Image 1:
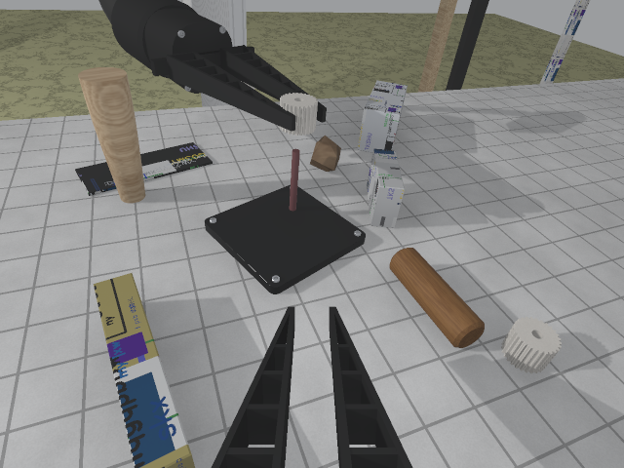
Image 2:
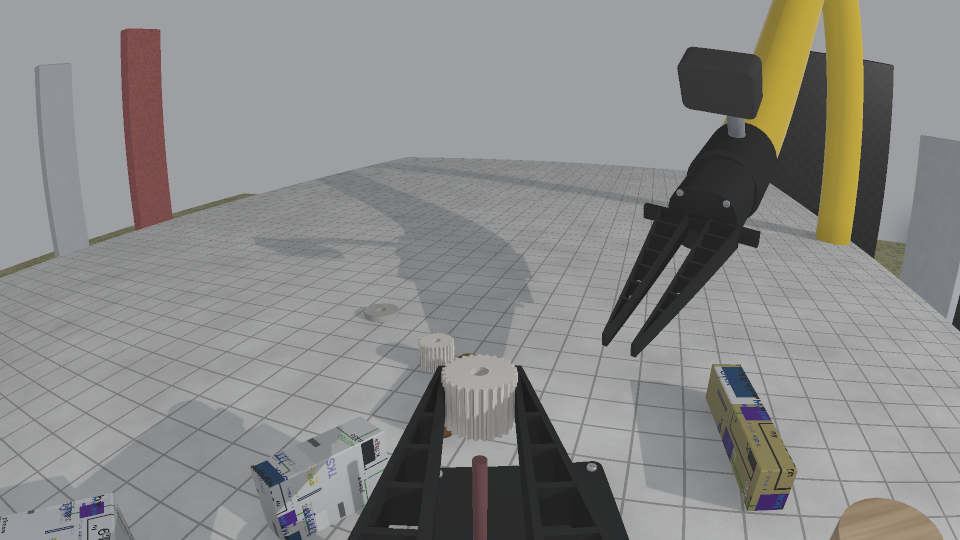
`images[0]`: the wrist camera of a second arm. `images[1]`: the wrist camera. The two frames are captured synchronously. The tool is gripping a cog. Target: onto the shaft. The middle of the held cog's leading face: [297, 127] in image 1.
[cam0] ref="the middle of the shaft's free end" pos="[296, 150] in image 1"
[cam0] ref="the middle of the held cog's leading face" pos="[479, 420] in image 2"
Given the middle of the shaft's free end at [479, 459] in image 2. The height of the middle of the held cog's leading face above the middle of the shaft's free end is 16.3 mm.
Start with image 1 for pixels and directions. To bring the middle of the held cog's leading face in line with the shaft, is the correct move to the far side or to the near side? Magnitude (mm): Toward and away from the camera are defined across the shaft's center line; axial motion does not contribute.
0.1 mm to the near side
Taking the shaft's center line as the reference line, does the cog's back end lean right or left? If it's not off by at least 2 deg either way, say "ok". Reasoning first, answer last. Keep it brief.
Lower end at [297, 127]
10 mm back along its center line: [298, 112]
If it were straight, that would be at [298, 112]
The difference has a component of 0.0 px left
At about 1.62 px/mm, that's 0.0 / 1.62 = 0.0 mm
Its back end leans asin(0.0 / 10) = 0° that way
Answer: ok
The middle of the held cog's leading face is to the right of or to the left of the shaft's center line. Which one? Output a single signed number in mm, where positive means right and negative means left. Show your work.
Lower end at [297, 127], shaft at [296, 150]
Gap along the axis ≈ 16.3 mm
Pushed straight on, it lands at [296, 150]
Its miss has a component of 0.1 px left
Scale that way ≈ 1.52 px/mm
Offset = 0.1 / 1.52 = 0.1 mm
Answer: -0.1
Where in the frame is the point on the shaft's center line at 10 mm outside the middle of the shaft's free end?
[296, 136]
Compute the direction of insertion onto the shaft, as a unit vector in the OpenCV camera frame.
[-0.08, 0.77, 0.63]
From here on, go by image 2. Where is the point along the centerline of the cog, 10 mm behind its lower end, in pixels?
[479, 393]
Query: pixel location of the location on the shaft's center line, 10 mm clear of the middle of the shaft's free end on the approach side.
[479, 436]
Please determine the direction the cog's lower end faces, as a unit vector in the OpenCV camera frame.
[0.00, 0.95, 0.31]
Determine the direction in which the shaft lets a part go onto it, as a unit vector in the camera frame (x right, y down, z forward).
[0.00, 0.95, 0.31]
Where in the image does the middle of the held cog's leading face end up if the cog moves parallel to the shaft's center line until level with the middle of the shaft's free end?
[479, 460]
